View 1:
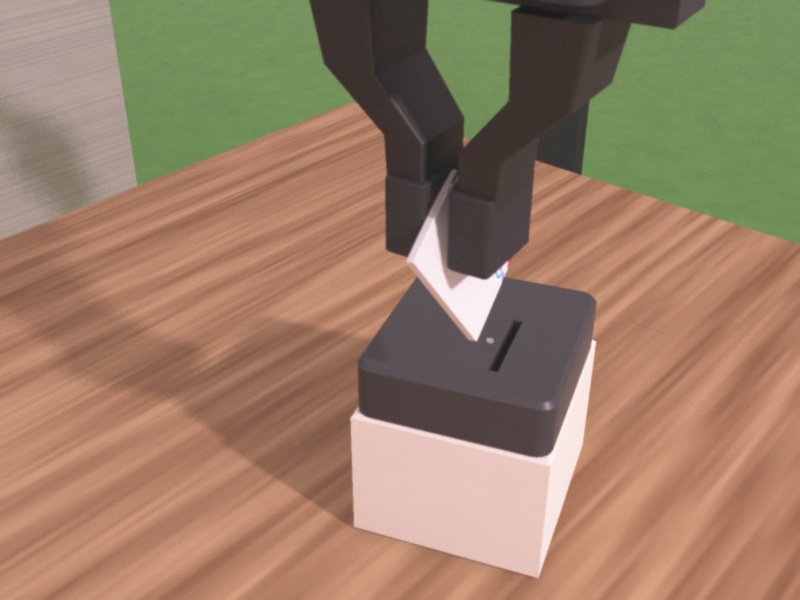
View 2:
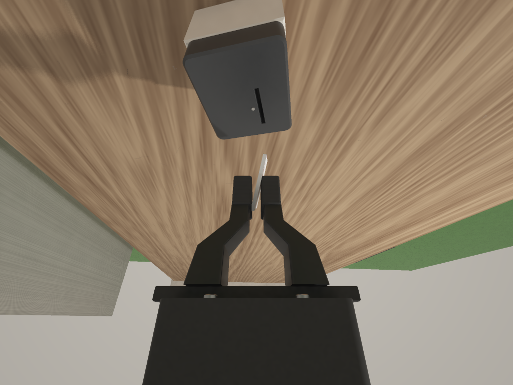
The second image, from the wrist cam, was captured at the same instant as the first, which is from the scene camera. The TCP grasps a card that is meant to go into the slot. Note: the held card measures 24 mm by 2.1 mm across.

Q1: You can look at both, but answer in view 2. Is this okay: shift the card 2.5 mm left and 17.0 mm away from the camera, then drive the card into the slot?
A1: Not yet. That move goes the wrong way. Tilt the card's rear end 14° right and 31° toward the camera, pivoting on its leading end. Twist it 11° counterclockwise, as seen from its rear end. Shift the card 2.5 mm left and 17.0 mm toward the camera. Then push it straight in.
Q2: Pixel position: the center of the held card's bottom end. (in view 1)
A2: (491, 296)
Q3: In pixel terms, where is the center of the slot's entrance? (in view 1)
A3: (505, 344)
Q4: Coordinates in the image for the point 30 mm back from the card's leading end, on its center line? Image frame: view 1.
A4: (436, 220)
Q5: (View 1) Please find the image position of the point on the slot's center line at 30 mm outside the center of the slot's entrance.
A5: (512, 242)
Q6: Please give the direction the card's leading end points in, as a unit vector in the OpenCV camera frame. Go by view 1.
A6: [0.46, 0.53, 0.71]
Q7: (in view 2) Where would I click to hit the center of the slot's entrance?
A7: (260, 107)
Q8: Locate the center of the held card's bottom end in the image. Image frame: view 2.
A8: (265, 157)
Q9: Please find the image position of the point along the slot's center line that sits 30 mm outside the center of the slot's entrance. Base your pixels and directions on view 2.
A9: (260, 144)
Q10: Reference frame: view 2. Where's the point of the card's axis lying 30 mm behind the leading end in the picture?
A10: (254, 205)
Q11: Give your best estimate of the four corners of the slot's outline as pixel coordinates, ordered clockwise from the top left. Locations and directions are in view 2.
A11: (254, 89), (258, 88), (265, 123), (261, 123)
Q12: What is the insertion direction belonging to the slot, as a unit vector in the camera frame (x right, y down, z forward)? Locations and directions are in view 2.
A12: [0.00, -0.86, 0.52]
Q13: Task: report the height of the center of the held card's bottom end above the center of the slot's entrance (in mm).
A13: 24.5 mm
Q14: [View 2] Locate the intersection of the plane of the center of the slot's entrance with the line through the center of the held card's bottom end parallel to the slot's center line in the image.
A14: (264, 129)
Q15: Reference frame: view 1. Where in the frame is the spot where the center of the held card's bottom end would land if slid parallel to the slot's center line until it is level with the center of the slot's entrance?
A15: (486, 381)
